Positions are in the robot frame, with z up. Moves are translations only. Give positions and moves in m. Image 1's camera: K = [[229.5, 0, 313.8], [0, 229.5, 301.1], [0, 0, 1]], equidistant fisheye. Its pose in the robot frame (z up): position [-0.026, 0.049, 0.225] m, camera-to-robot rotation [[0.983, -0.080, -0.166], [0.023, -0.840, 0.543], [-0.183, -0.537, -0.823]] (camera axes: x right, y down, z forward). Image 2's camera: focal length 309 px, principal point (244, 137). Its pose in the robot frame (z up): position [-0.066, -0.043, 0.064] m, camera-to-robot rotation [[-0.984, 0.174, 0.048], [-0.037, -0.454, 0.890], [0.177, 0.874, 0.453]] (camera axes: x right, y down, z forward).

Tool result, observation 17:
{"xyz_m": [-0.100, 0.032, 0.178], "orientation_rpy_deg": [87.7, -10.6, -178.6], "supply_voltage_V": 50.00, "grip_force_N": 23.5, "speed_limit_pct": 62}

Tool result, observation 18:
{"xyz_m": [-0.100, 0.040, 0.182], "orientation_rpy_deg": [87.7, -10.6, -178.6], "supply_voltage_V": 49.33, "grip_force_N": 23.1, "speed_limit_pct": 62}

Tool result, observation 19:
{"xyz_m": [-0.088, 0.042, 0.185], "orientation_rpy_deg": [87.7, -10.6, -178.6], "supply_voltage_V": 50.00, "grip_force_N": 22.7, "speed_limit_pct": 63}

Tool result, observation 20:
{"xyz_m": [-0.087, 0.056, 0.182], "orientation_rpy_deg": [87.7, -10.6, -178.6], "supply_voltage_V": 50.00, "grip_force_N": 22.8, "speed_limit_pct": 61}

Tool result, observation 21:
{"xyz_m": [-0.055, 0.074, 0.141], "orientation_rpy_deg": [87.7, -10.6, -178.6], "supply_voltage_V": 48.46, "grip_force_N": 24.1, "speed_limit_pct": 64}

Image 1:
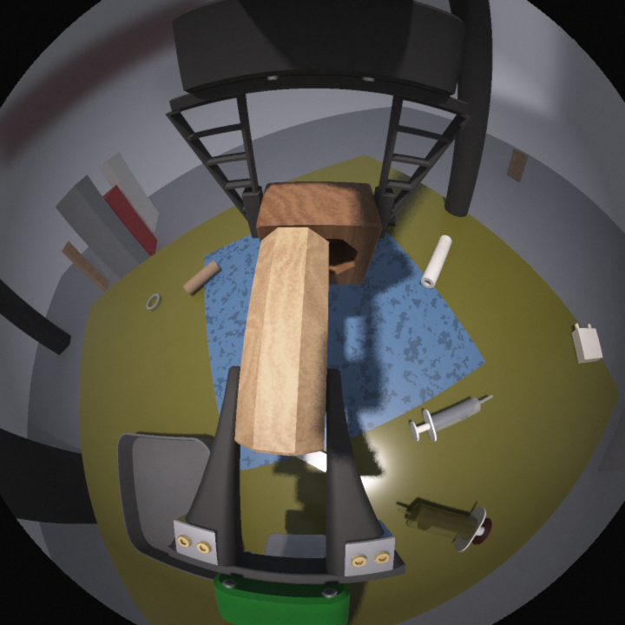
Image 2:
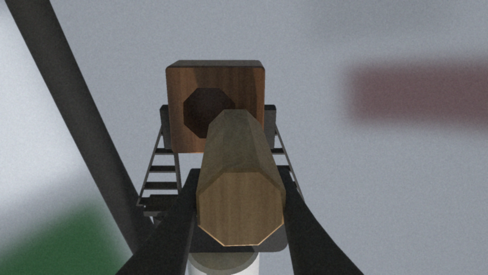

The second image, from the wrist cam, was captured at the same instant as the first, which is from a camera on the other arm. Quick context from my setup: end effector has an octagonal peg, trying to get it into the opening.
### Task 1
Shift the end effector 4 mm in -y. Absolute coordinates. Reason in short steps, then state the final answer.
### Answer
Now at [-0.055, 0.074, 0.141]
Move by [0.000, -0.004, 0.000]
x: -0.055 + 0.000 = -0.055
y: 0.074 - 0.004 = 0.070
z: 0.141 + 0.000 = 0.141
Final answer: [-0.055, 0.070, 0.141]

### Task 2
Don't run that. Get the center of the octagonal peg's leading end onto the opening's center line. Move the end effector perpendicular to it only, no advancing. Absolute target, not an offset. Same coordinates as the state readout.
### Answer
[-0.042, 0.076, 0.126]

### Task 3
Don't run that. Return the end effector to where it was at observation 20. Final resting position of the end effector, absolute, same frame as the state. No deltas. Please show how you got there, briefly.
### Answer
Now at [-0.055, 0.074, 0.141]
Move by [-0.032, -0.018, 0.041]
x: -0.055 - 0.032 = -0.087
y: 0.074 - 0.018 = 0.056
z: 0.141 + 0.041 = 0.182
Final answer: [-0.087, 0.056, 0.182]
